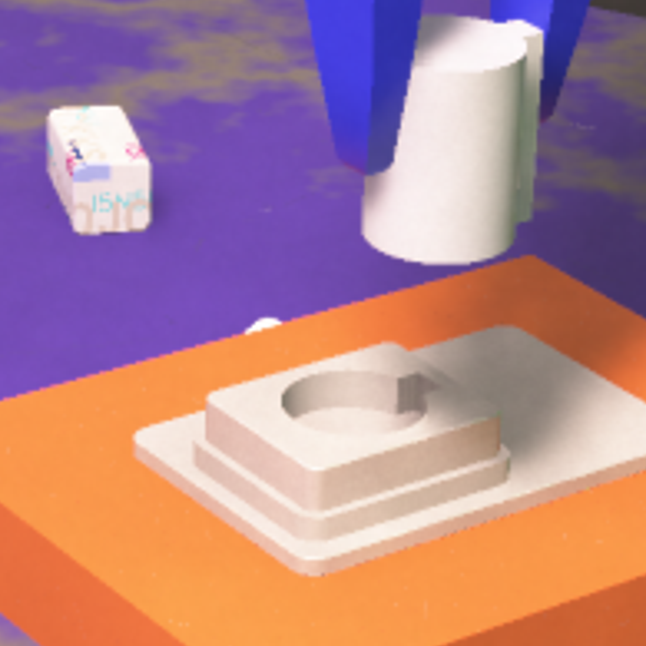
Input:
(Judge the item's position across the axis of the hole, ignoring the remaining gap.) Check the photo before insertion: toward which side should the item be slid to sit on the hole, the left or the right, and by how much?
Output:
The left, 13 mm

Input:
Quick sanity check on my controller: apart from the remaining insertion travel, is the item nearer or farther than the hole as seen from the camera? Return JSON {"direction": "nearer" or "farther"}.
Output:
{"direction": "nearer"}

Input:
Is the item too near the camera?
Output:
Yes

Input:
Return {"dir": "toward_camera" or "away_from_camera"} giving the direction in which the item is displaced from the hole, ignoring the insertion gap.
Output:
{"dir": "toward_camera"}
